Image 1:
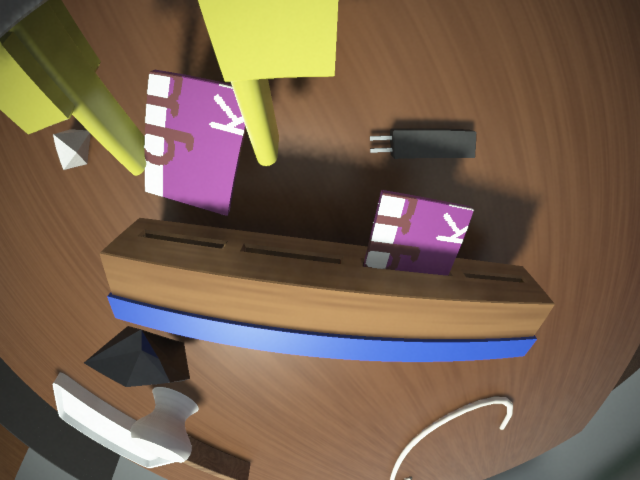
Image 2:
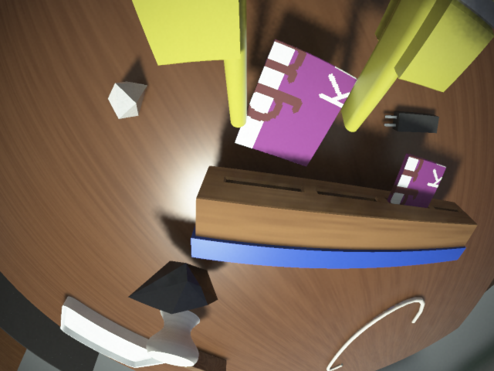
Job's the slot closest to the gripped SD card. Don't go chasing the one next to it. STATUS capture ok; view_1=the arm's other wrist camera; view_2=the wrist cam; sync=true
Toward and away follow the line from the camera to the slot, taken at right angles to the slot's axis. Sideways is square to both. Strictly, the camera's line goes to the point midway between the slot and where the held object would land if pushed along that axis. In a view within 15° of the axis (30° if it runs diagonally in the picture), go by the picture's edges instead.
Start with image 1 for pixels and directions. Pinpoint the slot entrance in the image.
(180, 238)
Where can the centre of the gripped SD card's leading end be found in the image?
(186, 201)
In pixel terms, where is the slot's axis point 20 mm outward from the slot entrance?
(174, 164)
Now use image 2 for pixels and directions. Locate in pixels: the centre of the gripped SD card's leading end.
(271, 153)
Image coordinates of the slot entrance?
(265, 184)
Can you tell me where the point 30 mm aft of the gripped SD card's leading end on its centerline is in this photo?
(315, 64)
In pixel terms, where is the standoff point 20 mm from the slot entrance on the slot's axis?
(276, 121)
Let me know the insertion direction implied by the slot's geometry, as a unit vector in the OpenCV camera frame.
[-0.14, 0.87, 0.48]
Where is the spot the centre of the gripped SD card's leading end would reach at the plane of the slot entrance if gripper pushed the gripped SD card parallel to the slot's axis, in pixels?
(266, 179)
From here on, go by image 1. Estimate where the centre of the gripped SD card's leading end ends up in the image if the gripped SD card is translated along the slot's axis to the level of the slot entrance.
(188, 232)
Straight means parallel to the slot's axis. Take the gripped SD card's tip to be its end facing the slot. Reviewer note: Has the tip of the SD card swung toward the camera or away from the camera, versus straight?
The tip has swung 16° away from the camera.
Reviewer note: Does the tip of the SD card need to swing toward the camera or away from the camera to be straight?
The tip needs to swing 16° toward the camera.
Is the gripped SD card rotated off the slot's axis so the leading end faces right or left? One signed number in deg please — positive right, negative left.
-5
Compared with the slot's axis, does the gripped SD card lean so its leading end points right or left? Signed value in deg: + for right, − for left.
-5
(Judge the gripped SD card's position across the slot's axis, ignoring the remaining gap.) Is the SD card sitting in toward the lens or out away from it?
out
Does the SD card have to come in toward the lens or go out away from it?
in
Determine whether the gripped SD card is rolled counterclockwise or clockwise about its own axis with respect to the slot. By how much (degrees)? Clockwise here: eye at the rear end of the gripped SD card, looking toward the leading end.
Counterclockwise, 1°
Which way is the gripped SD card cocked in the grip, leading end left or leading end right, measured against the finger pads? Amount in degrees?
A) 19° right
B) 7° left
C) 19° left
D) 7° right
C
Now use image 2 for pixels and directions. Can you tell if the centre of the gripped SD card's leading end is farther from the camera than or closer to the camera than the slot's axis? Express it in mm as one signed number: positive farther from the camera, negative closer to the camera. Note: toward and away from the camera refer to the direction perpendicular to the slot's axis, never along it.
+3.7
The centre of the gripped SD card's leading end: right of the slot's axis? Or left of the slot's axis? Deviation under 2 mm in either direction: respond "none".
none
